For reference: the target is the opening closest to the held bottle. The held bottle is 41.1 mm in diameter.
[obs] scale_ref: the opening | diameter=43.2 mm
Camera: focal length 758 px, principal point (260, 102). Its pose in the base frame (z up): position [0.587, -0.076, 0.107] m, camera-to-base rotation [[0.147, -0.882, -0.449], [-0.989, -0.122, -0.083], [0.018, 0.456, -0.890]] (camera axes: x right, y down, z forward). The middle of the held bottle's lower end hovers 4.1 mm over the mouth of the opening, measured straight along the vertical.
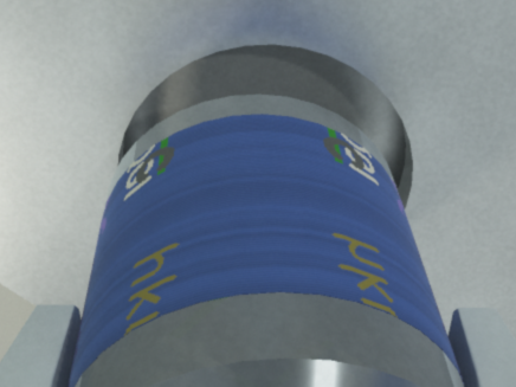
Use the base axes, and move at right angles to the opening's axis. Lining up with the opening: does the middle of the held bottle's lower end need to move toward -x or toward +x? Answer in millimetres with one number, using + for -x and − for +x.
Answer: -2.9
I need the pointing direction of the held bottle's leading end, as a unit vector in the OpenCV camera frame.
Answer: [-0.05, -0.51, 0.86]
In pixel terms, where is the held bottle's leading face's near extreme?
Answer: (248, 100)
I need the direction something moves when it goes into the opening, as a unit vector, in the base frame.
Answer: [0.00, 0.00, -1.00]
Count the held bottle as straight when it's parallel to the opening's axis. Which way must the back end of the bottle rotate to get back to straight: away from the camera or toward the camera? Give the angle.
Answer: Toward the camera, 3°
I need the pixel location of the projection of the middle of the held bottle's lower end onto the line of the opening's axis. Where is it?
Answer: (266, 196)
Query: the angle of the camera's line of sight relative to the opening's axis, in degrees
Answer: 33
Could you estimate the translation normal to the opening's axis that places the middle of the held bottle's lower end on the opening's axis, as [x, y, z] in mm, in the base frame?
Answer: [2.9, -1.7, 0.0]
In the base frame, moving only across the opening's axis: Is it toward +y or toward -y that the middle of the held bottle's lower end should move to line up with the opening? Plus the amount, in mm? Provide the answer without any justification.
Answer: 1.7 mm -y
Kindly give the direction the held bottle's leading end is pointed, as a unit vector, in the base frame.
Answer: [0.05, 0.04, -1.00]
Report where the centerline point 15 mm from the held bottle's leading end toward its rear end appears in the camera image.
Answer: (256, 286)
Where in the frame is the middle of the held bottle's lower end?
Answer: (251, 211)
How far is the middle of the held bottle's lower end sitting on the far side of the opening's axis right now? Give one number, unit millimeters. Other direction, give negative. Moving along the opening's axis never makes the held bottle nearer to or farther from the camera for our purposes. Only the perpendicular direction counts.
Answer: 2.6
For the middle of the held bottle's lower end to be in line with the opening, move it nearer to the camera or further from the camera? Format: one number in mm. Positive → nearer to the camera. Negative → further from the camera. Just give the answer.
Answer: 2.6
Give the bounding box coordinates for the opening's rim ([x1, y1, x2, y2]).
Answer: [117, 45, 412, 294]
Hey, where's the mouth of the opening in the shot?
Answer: (265, 180)
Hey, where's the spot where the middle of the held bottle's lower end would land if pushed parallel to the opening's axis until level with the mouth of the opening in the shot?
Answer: (251, 195)
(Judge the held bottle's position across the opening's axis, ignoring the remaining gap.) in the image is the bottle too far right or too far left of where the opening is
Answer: too far left
